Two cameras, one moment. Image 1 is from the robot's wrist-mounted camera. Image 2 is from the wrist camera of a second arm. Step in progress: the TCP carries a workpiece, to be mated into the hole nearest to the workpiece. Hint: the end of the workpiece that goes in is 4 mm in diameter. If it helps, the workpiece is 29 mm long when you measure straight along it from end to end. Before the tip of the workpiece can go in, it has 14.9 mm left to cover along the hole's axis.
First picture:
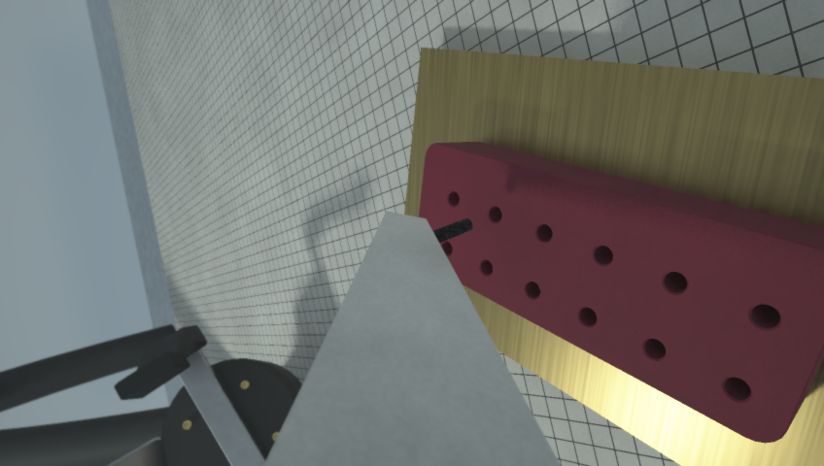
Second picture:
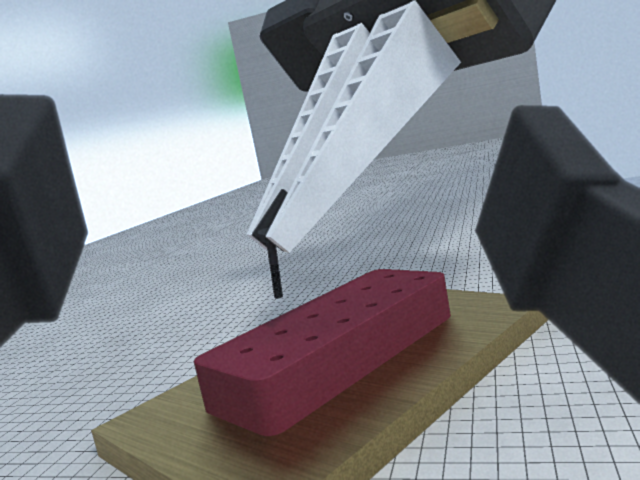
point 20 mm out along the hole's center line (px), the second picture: (271, 287)
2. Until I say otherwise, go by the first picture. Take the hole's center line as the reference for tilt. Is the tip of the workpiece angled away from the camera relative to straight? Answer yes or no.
no
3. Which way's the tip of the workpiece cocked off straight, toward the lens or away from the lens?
Toward
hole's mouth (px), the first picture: (494, 214)
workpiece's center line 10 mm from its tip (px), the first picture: (443, 234)
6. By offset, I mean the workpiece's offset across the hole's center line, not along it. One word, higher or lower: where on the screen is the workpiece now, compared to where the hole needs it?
lower
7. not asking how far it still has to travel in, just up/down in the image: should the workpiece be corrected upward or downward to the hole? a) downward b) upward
b
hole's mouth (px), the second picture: (281, 331)
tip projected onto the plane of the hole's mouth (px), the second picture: (285, 329)
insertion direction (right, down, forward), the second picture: [0.19, 0.97, 0.17]
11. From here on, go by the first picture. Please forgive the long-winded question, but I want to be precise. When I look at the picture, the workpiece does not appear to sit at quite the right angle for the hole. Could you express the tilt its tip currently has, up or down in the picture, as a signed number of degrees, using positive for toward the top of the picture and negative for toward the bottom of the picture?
+7°
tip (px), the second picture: (278, 296)
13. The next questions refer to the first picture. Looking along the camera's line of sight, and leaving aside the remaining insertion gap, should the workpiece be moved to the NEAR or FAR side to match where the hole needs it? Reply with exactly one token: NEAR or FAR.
FAR
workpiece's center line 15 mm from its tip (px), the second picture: (273, 263)
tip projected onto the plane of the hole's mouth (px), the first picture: (500, 217)
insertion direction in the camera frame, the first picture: [0.74, -0.14, 0.66]
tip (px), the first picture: (468, 224)
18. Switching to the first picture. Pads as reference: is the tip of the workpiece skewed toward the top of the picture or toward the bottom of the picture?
up
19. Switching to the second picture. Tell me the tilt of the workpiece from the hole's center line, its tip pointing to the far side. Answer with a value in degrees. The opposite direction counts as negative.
+9
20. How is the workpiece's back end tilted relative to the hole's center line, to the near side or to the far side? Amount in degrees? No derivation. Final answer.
9° to the near side
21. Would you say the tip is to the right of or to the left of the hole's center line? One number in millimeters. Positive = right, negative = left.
+2.1
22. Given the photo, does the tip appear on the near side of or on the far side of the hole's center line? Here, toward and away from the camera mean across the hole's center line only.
far side
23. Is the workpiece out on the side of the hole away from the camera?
Yes
